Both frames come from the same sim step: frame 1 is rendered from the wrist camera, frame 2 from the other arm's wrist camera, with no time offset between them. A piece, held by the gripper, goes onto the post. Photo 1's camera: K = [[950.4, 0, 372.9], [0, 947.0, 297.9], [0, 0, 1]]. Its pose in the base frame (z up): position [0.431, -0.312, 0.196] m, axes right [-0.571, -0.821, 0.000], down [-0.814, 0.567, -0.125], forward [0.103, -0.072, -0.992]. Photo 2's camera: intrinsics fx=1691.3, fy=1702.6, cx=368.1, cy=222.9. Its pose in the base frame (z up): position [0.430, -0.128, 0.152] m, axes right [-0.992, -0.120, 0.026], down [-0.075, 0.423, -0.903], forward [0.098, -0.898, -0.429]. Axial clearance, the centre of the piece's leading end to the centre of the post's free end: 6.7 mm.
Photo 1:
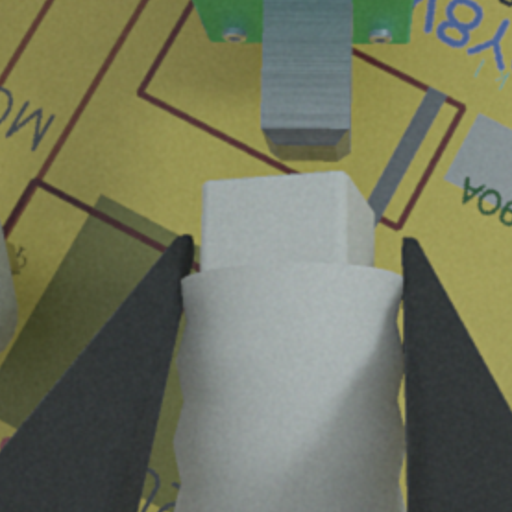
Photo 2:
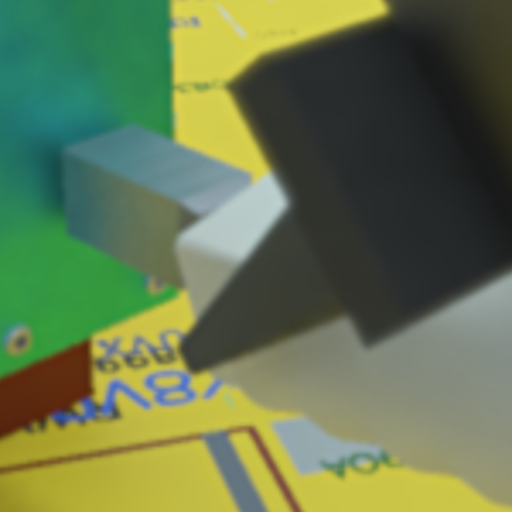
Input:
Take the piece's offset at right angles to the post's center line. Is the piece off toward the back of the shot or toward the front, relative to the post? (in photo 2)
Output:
Toward the front

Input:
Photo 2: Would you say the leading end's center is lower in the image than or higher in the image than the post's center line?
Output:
Lower

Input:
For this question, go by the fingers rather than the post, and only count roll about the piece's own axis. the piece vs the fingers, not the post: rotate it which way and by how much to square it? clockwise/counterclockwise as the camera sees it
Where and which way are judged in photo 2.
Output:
clockwise, 11.7°

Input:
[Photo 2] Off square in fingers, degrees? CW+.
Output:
-11.7°

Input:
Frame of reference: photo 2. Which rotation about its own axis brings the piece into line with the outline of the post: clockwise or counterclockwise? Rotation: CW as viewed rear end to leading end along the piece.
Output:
Clockwise

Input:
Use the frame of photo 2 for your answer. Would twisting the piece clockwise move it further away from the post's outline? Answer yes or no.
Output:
No

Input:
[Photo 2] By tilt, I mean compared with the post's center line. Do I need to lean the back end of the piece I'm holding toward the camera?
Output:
No.

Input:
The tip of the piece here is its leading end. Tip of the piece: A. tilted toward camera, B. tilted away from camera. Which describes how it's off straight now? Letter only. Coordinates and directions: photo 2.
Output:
B

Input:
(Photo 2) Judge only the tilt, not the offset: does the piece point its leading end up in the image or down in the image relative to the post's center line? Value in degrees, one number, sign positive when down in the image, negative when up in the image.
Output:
4.5

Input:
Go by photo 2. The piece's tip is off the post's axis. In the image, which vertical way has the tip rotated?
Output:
Down
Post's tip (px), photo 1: [307, 153]
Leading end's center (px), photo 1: [292, 198]
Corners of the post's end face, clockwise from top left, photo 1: [275, 144], [335, 145], [337, 161], [280, 161]
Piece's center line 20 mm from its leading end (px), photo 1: [291, 325]
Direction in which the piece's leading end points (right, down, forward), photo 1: [-0.01, -0.98, 0.21]
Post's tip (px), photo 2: [227, 236]
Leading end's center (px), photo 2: [249, 269]
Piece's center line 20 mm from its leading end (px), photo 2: [365, 309]
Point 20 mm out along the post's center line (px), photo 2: [336, 286]
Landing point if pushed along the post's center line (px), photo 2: [214, 252]
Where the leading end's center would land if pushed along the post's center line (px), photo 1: [293, 156]
